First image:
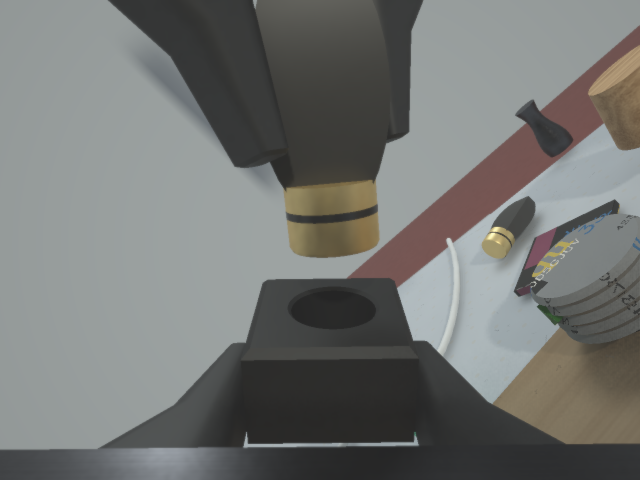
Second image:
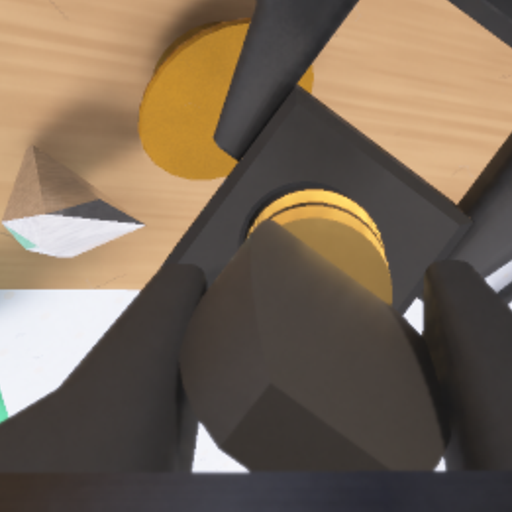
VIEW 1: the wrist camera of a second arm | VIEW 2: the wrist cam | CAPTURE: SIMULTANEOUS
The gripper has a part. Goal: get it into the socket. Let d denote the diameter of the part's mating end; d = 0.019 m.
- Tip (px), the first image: [334, 245]
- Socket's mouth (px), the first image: [333, 306]
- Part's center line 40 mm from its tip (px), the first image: [316, 43]
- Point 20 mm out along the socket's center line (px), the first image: [332, 221]
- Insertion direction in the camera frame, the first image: [0.02, 0.94, 0.34]
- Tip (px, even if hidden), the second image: [313, 256]
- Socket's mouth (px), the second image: [305, 249]
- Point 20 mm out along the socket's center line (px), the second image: [305, 280]
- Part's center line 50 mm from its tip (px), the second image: [317, 452]
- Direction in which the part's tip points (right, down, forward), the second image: [0.03, -0.11, 0.99]
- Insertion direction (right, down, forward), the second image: [0.03, 0.01, 1.00]
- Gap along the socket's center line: 15 mm
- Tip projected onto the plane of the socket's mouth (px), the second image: [313, 235]
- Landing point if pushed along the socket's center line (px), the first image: [335, 311]

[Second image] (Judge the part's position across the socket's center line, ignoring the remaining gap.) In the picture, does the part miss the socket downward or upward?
It misses upward in the picture.

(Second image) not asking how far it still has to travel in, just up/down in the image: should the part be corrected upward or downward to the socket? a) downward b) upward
a

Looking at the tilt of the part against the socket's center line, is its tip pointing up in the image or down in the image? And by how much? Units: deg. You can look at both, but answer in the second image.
Up, 7°

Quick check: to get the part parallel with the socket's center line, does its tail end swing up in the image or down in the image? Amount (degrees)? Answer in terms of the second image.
Up, 7°

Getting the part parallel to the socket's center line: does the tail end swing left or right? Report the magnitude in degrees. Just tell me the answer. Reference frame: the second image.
0°

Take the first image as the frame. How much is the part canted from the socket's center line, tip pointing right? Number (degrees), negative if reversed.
4

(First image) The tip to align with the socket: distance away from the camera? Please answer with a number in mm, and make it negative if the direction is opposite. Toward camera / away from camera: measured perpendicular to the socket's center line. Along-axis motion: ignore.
2

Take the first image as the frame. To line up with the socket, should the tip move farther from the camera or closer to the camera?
Farther

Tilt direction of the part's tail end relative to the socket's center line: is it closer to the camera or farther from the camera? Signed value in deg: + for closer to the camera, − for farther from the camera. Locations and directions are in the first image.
-6

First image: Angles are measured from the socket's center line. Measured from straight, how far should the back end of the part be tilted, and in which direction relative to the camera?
6°, toward the camera
